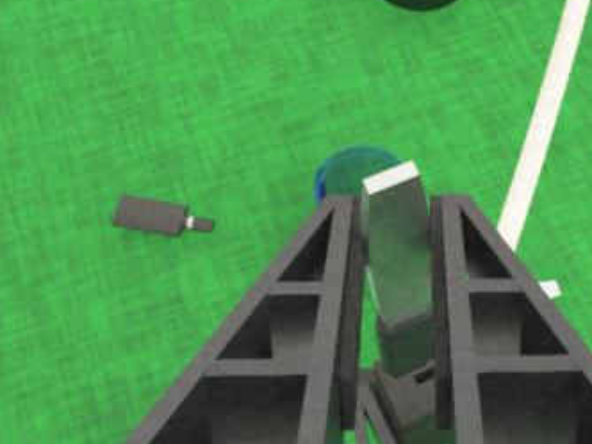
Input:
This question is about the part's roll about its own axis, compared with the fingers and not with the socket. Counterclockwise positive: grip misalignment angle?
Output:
+23°
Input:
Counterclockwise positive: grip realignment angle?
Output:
-23°
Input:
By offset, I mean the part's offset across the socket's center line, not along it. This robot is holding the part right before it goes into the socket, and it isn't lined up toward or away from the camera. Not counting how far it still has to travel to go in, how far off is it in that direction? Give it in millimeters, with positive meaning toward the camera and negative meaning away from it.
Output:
+1.6 mm
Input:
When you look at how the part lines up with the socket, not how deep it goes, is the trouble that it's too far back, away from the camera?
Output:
No
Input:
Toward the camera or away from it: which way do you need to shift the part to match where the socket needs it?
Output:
Away
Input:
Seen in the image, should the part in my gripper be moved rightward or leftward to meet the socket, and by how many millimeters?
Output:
Rightward, 3.3 mm
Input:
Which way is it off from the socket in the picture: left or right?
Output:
Left
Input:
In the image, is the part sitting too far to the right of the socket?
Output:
No
